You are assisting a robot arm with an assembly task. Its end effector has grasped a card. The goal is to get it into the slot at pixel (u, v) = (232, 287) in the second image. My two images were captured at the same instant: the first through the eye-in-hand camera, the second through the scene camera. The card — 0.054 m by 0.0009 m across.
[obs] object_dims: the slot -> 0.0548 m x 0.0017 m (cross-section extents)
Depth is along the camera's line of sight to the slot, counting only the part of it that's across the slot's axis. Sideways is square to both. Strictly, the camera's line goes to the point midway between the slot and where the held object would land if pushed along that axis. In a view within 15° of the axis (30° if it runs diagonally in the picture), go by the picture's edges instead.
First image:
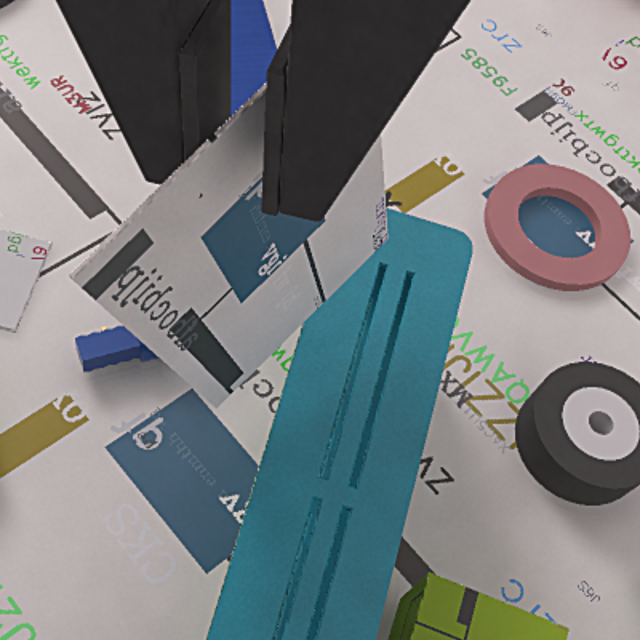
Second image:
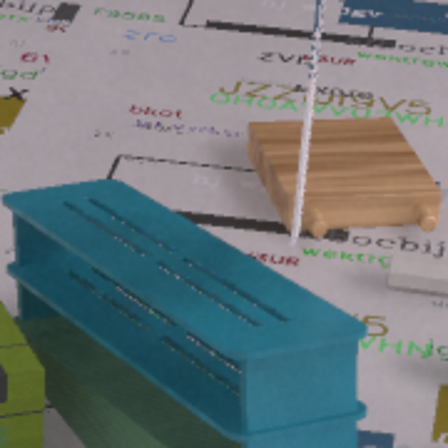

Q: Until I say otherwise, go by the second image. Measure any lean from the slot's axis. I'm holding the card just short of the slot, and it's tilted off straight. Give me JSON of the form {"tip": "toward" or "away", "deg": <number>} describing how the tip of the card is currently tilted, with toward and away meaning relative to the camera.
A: {"tip": "toward", "deg": 13}
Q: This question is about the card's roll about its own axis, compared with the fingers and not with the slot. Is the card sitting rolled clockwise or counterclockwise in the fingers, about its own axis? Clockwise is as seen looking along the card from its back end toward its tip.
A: Clockwise
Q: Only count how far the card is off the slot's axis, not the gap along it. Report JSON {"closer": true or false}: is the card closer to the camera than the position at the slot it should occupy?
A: {"closer": false}
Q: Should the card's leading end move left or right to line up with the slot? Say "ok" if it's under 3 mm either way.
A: Left
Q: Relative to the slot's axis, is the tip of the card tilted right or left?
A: Left
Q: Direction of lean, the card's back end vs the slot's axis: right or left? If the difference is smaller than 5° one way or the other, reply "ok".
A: Right
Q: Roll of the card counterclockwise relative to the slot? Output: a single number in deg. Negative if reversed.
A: -30
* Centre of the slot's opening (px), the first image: [355, 367]
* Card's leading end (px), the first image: [301, 322]
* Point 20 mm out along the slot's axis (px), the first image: [371, 336]
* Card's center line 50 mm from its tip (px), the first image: [265, 237]
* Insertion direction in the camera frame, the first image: [-0.08, 0.28, 0.96]
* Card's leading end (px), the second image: [295, 239]
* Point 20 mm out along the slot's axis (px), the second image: [231, 203]
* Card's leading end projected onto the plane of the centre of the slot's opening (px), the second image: [295, 280]
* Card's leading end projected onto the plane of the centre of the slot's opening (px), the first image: [296, 337]
